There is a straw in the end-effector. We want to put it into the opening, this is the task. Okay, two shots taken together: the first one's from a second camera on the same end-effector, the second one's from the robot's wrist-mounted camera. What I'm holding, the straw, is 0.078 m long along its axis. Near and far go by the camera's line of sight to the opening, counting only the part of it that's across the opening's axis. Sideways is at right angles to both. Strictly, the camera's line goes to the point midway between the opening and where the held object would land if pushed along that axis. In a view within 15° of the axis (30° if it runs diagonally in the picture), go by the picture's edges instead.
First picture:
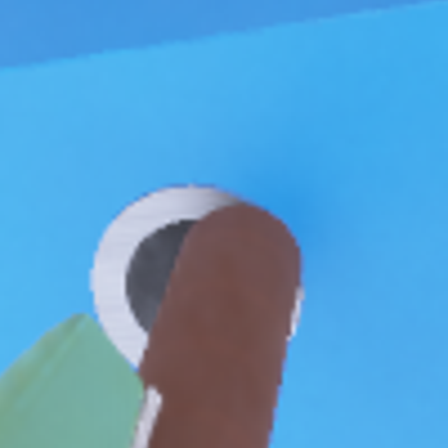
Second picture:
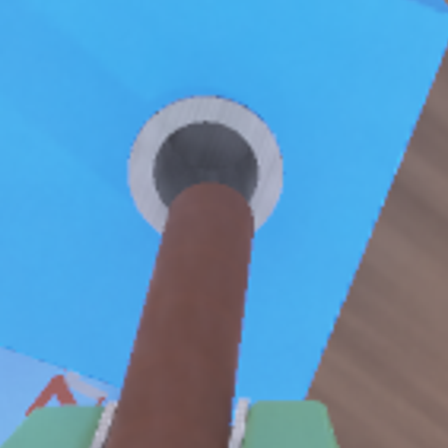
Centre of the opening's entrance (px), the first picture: (196, 289)
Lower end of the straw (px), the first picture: (240, 263)
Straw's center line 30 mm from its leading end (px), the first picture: (207, 386)
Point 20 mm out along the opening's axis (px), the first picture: (144, 370)
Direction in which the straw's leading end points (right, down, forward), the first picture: [0.03, -0.30, 0.95]
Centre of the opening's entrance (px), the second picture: (205, 173)
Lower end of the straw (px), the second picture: (210, 224)
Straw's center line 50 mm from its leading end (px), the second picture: (174, 413)
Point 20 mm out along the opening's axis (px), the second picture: (200, 214)
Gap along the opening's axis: 2.6 mm
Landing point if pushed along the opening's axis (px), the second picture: (211, 218)
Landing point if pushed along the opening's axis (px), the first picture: (246, 254)

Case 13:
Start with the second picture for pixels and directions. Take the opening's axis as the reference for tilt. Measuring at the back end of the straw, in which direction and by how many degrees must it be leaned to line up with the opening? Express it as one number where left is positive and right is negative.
-2°

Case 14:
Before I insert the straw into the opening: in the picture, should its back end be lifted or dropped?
Lifted

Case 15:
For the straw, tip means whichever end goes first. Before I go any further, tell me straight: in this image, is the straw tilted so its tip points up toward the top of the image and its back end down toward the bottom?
Yes

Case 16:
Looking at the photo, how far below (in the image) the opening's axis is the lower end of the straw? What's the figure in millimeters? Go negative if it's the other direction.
+5.5

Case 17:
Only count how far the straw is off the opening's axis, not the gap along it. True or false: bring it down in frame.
False
